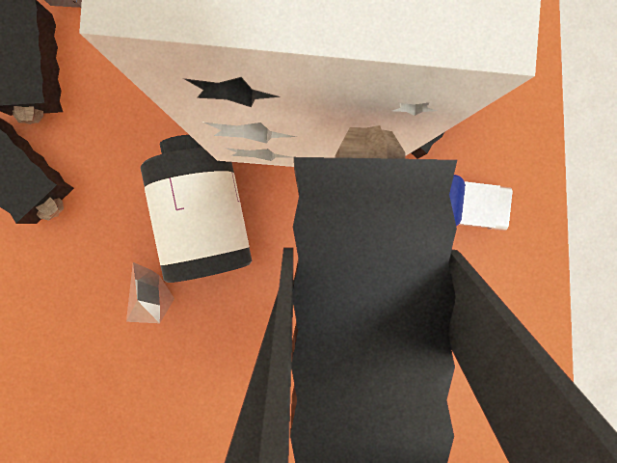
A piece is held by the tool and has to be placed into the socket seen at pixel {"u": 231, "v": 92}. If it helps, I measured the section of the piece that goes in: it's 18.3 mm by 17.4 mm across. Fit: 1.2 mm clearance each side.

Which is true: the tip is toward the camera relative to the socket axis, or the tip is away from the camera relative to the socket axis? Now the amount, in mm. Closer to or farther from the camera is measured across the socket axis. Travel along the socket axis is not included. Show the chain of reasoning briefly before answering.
Tip at (367, 130), socket at (231, 92)
Gap along the axis ≈ 5.3 mm
Pushed straight in, it lands at (369, 110)
Its miss has a component of 5.6 px away from the camera
Scale that way ≈ 1.22 px/mm
Offset = 5.6 / 1.22 = 4.6 mm
So: Away, 4.6 mm

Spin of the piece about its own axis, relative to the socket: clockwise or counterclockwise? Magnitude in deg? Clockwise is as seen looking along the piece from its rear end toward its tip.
Counterclockwise, 1 degree

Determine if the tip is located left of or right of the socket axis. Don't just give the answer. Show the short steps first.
Tip at (367, 130), socket at (231, 92)
Gap along the axis ≈ 5.3 mm
Pushed straight in, it lands at (369, 110)
Its miss has a component of 139.1 px right
Scale that way ≈ 4.08 px/mm
Offset = 139.1 / 4.08 = 34.1 mm
So: Right

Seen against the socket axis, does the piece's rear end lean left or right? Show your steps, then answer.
Tip at (367, 130)
50 mm back along its center line: (365, 329)
If it were straight, that would be at (353, 328)
The difference has a component of 12.0 px right
At about 3.94 px/mm, that's 12.0 / 3.94 = 3.0 mm
Its rear end leans asin(3.0 / 50) = 3° that way, so its tip points left
So: Right

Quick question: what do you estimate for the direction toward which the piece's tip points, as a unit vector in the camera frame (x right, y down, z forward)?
[0.01, -1.00, 0.00]

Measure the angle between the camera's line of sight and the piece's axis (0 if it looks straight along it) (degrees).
77 degrees
